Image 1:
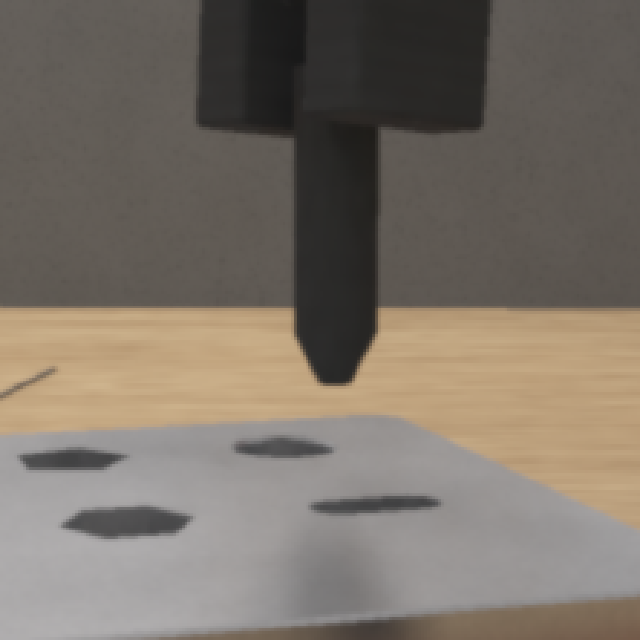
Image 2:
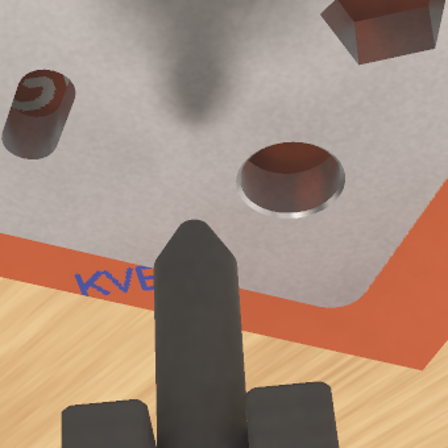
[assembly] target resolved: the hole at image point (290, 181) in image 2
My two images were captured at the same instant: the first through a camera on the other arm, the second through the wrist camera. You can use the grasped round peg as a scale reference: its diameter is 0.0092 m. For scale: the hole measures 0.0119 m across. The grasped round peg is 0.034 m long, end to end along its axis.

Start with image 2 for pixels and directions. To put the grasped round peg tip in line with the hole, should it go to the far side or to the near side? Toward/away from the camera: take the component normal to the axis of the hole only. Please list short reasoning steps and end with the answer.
Image 2: tip at x=193, y=230, hole at x=290, y=181
Image 1: tip at x=334, y=384, hole at x=284, y=446
Let g be the gap along the axis, d the offset away from image 2's camera, and s the offset to the right in image 2
s ≈ -11.2 mm
In image 2 it looks 4.8 mm out along the axis: 0.72 g + 0.69 d + 0.03 s = 4.8
In image 1 it looks 7.0 mm out along the axis: 0.98 g + 0.13 d + 0.15 s = 7.0
Solving: g = 9.1 mm, d = -2.1 mm
Answer: far side
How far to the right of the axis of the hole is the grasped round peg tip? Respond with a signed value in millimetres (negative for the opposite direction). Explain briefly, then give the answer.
Tip at x=193, y=230, hole at x=290, y=181
Gap along the axis ≈ 9.2 mm
Pushed straight in, it lands at x=194, y=170
Its miss has a component of 96.1 px left
Scale that way ≈ 8.56 px/mm
Offset = 96.1 / 8.56 = 11.2 mm
Answer: -11.2
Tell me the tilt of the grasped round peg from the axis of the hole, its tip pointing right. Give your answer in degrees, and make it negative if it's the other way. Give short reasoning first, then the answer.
Tip at x=193, y=230
20 mm back along its center line: x=200, y=376
If it were straight, that would be at x=192, y=374
The difference has a component of 7.4 px right
At about 9.7 px/mm, that's 7.4 / 9.7 = 0.8 mm
Its rear end leans asin(0.8 / 20) = 2° that way, so its tip points left
Answer: -2
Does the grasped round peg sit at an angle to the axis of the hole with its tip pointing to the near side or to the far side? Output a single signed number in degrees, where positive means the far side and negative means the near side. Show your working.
If it were straight, the grasped round peg would be seen about 48° from end-on
It's seen about 49° from end-on
Its rear end leans 49 - 48 = 1° to the far side, so its tip points to the near side
Answer: -1
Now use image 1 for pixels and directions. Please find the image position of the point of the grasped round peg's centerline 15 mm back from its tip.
x=335, y=247
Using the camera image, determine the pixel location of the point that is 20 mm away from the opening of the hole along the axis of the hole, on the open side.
x=286, y=277
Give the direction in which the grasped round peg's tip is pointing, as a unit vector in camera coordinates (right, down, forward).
[0.01, 0.97, 0.23]
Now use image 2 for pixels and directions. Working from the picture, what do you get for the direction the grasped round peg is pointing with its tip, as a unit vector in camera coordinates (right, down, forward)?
[-0.05, -0.80, 0.60]
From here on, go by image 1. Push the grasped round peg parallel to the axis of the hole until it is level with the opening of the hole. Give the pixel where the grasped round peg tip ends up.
x=333, y=465
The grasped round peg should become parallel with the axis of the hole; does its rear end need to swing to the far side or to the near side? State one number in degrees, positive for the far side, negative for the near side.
-2
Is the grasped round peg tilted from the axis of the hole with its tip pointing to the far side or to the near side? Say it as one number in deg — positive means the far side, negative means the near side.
-2
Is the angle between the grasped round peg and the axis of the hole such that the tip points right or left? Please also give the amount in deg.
1° right
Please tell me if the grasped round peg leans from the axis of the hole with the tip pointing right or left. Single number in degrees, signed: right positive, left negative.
1
